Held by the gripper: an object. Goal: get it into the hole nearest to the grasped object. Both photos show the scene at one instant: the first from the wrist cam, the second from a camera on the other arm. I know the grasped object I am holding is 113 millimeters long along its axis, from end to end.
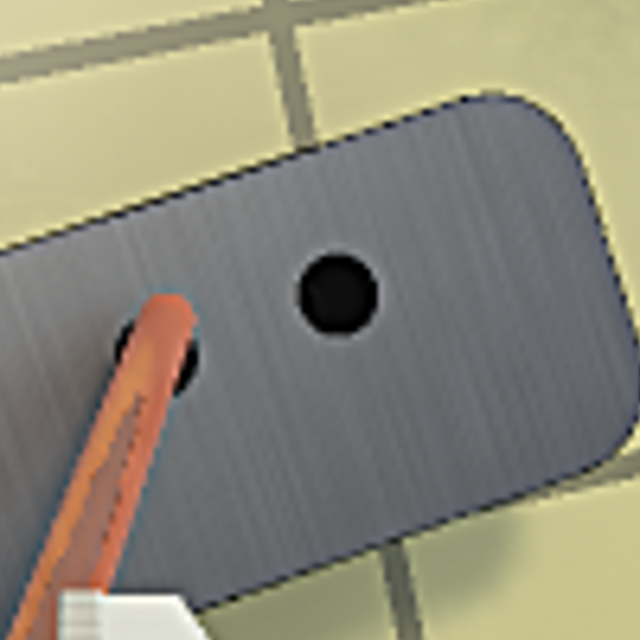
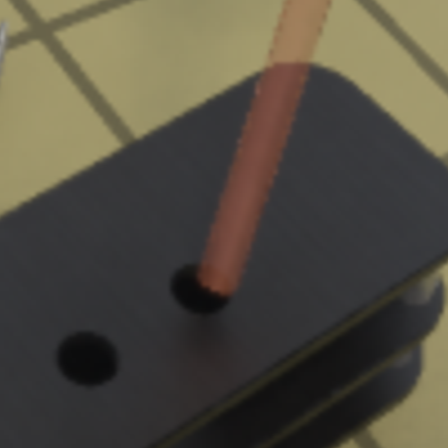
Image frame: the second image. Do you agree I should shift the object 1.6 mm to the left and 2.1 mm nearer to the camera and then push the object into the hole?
No. That move goes the wrong way. Tilt the object's tail end 5.0° to the left and 24.0° nearer to the camera, pivoting on its leading end. Shift the object 1.6 mm to the left and 2.1 mm further from the camera. Then push it straight in.
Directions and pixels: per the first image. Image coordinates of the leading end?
(166, 320)
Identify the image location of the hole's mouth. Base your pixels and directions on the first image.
(156, 357)
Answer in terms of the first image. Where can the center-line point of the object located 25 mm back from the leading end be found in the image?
(140, 393)
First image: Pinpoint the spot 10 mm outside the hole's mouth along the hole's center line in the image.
(184, 347)
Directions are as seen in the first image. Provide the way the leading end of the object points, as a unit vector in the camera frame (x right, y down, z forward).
[0.08, -0.33, 0.94]
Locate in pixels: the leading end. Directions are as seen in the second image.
(217, 281)
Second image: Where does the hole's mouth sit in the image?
(201, 288)
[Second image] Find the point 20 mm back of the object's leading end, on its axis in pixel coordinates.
(268, 123)
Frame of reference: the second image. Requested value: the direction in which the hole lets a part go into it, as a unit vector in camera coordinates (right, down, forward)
[-0.04, 0.75, 0.66]
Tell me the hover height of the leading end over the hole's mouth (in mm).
4.8
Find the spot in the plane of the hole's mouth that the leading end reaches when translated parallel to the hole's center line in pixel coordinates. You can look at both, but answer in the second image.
(211, 306)
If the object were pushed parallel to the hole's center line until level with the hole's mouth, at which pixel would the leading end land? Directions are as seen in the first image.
(153, 325)
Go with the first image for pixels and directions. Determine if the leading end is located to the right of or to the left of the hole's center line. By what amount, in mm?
0.2 mm left
